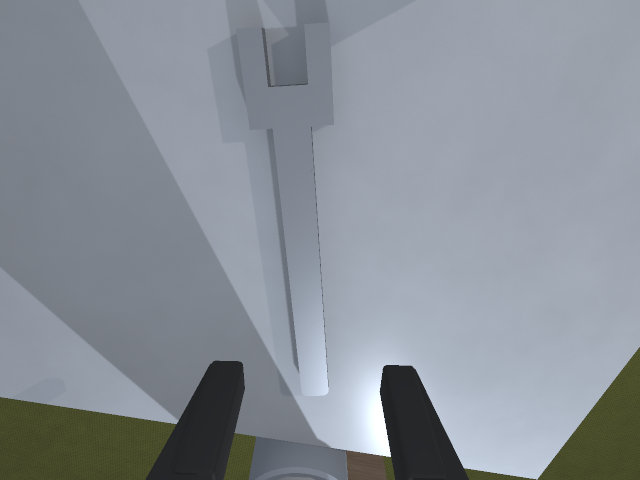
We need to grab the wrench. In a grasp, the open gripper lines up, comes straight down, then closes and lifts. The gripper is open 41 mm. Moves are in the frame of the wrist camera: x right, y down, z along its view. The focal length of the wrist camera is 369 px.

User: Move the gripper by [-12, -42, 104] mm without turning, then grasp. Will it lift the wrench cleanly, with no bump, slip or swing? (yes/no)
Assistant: no

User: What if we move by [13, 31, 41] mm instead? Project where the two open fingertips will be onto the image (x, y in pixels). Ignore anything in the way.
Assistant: [296, 415] and [396, 417]

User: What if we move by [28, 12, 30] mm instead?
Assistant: [334, 377] and [442, 380]
